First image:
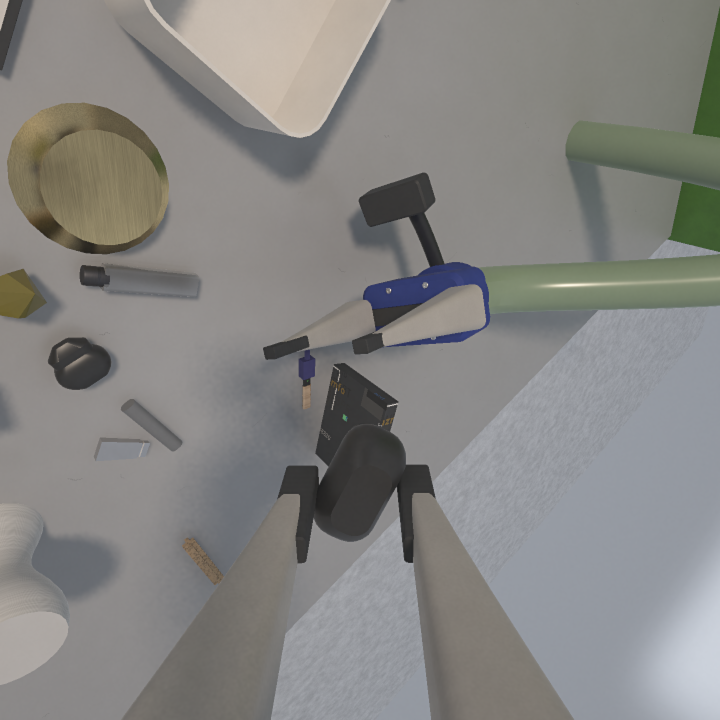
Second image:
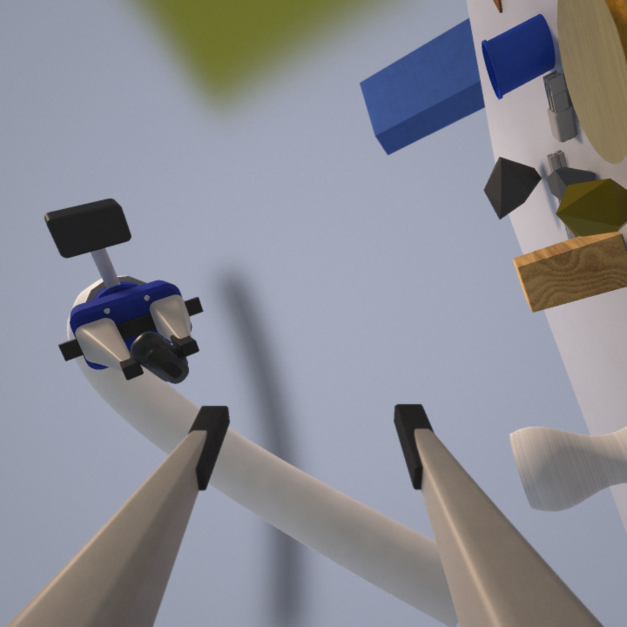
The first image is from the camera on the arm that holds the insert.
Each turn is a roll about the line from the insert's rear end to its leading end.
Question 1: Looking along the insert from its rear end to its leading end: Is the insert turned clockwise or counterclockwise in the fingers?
clockwise

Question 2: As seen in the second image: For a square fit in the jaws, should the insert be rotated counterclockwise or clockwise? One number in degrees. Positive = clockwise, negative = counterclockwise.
28

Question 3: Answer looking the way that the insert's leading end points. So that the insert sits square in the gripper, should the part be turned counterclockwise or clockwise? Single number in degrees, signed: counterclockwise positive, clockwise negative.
28

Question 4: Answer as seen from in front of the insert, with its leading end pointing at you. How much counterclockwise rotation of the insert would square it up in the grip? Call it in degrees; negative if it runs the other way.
-28

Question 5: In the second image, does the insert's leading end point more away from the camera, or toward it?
toward
